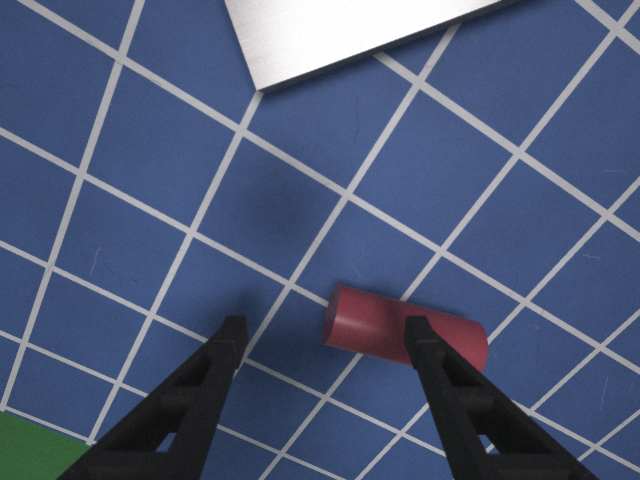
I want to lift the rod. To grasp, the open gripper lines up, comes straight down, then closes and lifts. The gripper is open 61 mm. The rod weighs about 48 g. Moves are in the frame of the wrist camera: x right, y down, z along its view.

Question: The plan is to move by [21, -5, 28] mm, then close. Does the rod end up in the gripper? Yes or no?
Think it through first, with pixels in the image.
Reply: Open fingertips: [304, 302] and [433, 302]
Their height above the table: 19 mm
Way in: clear.
The fingers overlap it by 11 mm from their tips.
They meet a corner or a slope.
That's too steep for friction to hold.
Answer: No
